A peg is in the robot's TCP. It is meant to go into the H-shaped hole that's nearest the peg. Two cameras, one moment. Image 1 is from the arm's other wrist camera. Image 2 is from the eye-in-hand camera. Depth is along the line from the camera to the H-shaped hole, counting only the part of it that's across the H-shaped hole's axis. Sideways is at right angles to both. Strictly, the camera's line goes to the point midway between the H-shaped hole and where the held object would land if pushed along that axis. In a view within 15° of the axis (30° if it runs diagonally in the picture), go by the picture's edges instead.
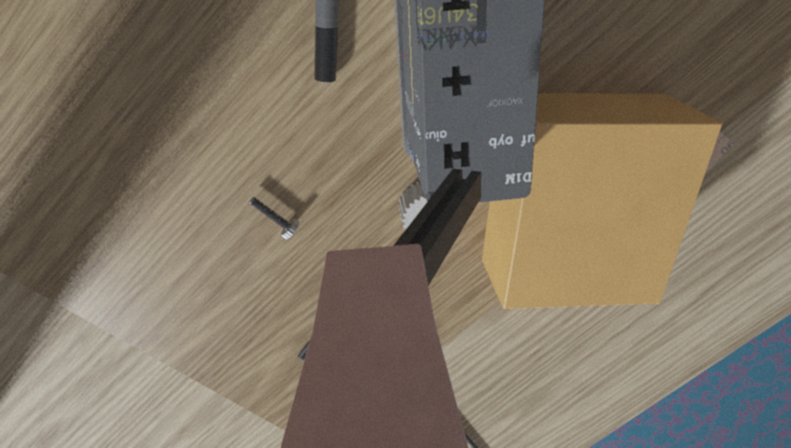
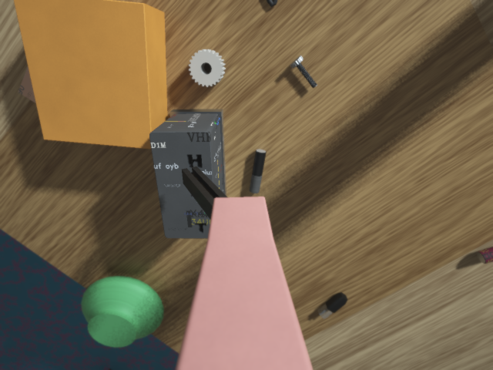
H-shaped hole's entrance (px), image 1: (457,155)
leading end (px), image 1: (467,183)
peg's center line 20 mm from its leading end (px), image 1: (448,209)
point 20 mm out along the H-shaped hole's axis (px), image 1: (468,176)
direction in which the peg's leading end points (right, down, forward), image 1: [0.39, -0.47, 0.79]
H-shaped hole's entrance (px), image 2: (194,161)
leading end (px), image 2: (190,174)
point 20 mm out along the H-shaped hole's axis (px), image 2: (189,172)
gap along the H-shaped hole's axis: 25.0 mm
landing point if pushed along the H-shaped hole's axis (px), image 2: (197,161)
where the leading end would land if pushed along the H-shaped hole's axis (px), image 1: (452,155)

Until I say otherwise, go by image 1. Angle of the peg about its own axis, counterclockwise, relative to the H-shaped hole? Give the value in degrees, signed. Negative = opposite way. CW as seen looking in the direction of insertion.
0

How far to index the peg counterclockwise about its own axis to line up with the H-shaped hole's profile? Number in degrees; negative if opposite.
0
